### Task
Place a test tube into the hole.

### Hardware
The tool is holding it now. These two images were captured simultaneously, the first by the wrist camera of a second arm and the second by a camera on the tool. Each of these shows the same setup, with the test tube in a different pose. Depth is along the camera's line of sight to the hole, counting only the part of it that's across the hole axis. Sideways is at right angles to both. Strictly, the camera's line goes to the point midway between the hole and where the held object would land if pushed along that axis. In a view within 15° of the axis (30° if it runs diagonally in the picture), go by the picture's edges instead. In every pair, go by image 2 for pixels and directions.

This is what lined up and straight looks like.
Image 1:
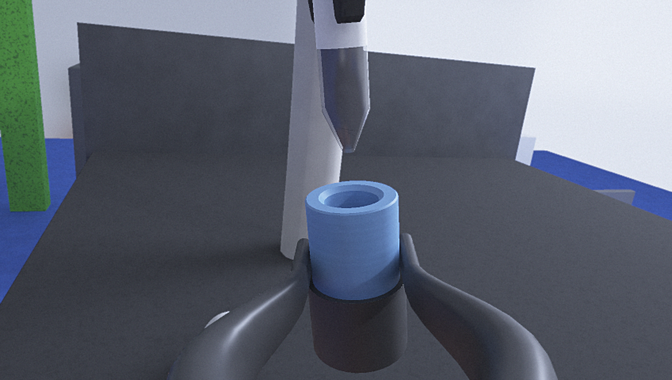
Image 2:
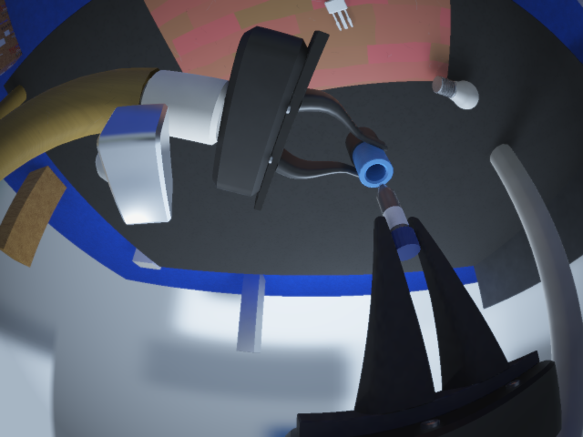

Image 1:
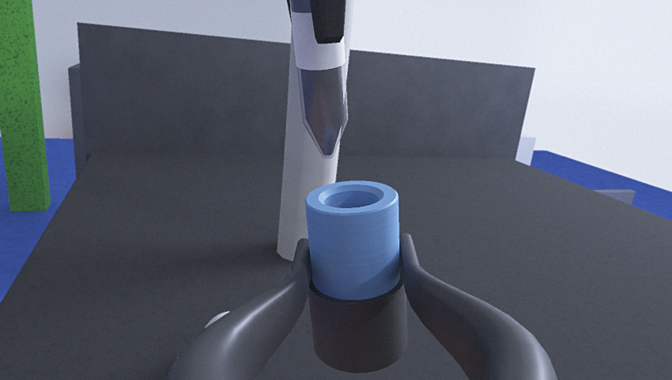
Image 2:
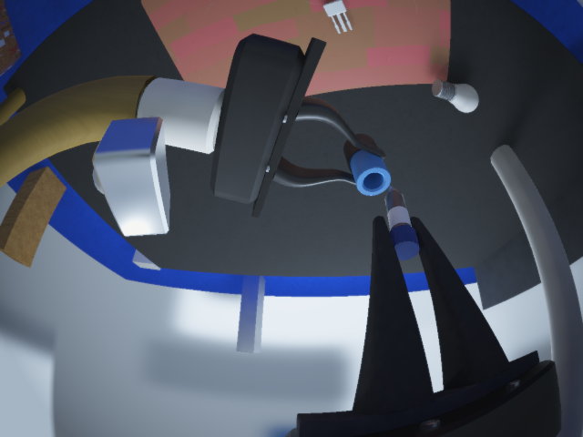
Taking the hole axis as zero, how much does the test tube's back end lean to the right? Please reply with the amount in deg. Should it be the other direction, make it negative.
-7
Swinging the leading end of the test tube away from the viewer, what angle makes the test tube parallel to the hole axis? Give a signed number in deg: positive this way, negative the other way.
-8
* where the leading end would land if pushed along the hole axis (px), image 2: (387, 179)
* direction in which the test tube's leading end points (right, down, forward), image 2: [0.19, -0.68, 0.71]
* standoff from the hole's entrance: 8.1 mm

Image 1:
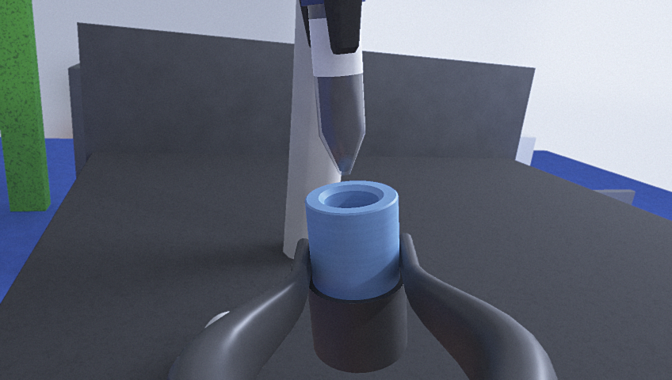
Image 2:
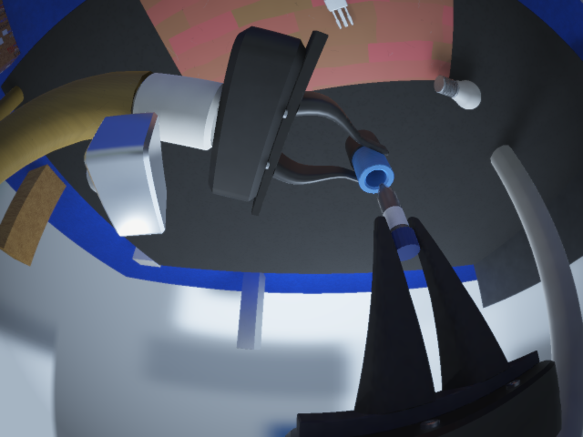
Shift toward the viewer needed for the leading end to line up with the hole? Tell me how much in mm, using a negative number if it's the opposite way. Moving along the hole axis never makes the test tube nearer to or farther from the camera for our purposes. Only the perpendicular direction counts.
0.0
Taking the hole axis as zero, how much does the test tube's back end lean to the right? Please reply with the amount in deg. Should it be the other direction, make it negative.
0
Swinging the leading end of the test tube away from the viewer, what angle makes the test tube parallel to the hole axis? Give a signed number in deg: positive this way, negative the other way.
0
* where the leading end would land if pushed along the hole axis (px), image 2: (379, 178)
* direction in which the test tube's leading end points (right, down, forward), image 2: [0.02, -0.74, 0.67]
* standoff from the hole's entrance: 5.4 mm
